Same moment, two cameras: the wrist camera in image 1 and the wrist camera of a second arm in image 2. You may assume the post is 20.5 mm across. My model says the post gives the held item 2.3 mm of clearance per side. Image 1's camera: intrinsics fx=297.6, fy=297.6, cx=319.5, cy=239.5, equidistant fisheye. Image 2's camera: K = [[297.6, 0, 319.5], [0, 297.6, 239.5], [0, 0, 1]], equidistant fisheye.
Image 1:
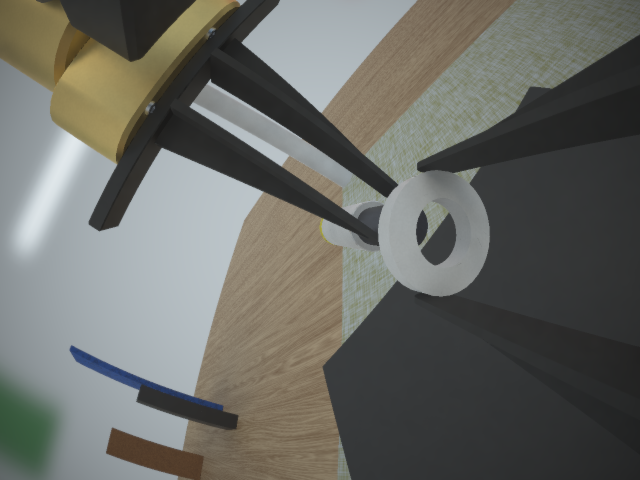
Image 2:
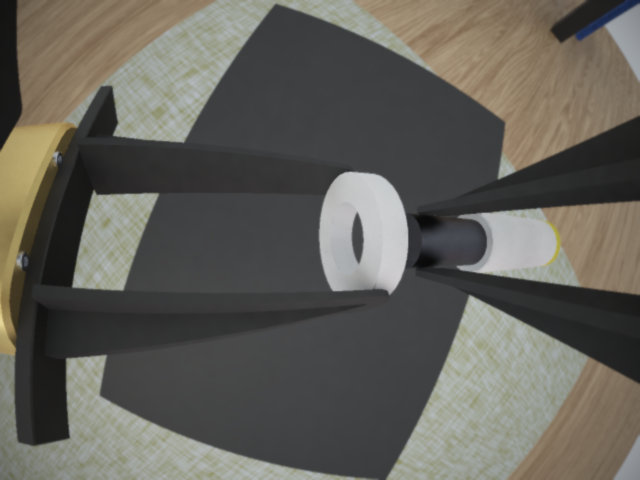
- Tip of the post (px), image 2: (403, 241)
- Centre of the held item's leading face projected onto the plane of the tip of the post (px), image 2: (396, 238)
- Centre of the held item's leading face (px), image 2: (368, 237)
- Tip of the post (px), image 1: (407, 225)
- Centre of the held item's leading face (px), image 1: (431, 233)
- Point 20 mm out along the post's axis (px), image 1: (433, 224)
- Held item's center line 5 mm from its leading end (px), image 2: (356, 238)
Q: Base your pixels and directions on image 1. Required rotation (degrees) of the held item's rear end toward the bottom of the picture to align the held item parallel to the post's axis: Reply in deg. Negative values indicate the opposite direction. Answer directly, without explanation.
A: 3
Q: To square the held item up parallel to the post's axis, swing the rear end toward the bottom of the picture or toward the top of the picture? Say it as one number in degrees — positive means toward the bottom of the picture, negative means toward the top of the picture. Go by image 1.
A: 3
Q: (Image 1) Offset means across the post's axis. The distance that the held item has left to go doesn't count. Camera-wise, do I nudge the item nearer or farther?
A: nearer
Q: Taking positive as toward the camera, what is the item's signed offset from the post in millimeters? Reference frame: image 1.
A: -4 mm
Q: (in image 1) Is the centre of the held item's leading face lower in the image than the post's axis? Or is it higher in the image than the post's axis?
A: Lower
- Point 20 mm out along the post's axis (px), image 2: (356, 240)
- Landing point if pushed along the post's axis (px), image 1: (415, 233)
